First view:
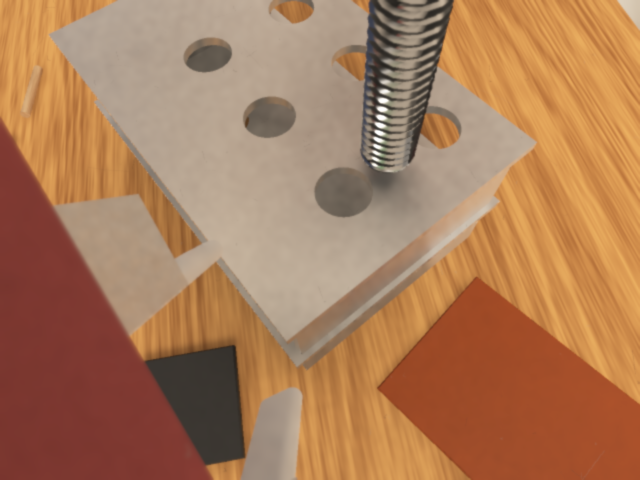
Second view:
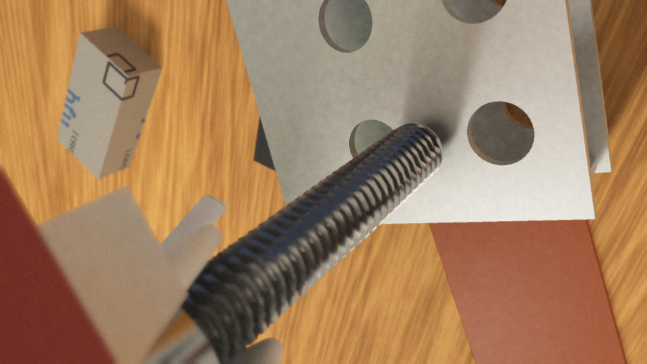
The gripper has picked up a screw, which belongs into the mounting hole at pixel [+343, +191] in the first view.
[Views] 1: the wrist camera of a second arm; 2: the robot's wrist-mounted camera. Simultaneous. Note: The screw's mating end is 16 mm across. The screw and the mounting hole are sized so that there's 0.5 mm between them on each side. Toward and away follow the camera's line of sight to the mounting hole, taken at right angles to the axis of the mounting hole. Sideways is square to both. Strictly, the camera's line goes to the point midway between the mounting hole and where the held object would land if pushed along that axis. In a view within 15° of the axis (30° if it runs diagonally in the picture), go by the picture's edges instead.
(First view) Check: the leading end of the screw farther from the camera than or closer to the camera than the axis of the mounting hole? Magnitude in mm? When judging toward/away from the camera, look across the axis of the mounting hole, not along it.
11.3 mm farther
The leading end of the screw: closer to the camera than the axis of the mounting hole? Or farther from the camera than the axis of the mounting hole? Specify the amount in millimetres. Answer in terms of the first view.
11.3 mm farther
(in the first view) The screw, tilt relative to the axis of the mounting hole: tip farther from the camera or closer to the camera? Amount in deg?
3 deg farther
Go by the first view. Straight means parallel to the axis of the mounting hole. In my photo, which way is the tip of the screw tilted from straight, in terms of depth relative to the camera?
Away from the camera
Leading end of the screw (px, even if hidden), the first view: (387, 150)
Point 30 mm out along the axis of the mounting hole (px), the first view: (345, 121)
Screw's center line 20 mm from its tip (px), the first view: (394, 104)
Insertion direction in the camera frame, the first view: [0.03, 0.45, 0.89]
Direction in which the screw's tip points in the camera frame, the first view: [0.05, 0.39, 0.92]
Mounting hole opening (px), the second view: (374, 147)
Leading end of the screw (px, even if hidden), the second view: (416, 149)
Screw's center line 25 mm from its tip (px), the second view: (371, 186)
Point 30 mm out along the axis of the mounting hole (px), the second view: (321, 184)
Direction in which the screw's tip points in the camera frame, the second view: [0.55, -0.39, 0.74]
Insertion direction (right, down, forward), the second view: [0.52, -0.35, 0.78]
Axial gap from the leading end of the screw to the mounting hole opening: 5.8 mm
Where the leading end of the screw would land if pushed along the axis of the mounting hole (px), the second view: (425, 143)
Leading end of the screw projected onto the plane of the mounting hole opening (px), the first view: (384, 163)
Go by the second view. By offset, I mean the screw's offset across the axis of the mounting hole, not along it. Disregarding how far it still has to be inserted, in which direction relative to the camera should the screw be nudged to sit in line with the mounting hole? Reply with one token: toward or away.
away
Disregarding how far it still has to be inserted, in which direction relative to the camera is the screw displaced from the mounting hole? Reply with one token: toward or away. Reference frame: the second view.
toward
